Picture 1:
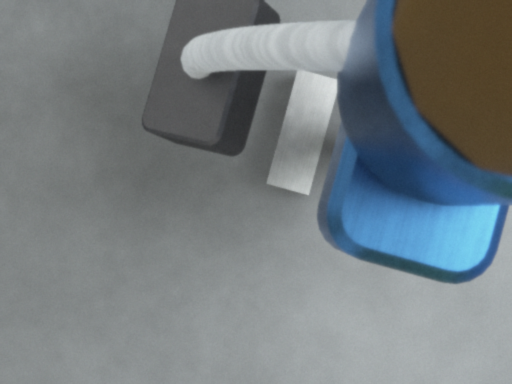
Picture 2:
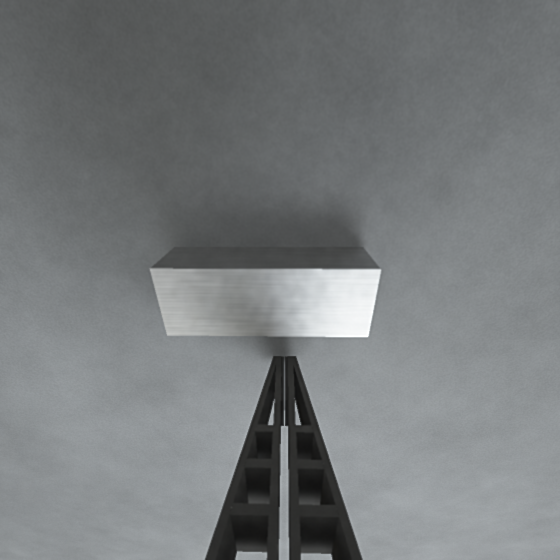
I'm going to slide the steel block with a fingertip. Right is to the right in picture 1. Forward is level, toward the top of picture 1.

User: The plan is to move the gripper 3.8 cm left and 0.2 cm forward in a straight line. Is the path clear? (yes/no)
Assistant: no
